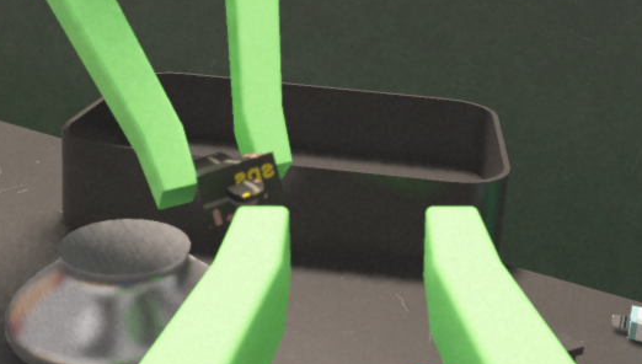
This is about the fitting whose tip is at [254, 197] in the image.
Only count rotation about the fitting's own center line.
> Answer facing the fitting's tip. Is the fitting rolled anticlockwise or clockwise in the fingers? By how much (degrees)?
5.0° anticlockwise
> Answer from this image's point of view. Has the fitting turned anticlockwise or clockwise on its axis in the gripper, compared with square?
Anticlockwise
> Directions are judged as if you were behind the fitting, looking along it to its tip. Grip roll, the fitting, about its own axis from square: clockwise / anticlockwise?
Clockwise
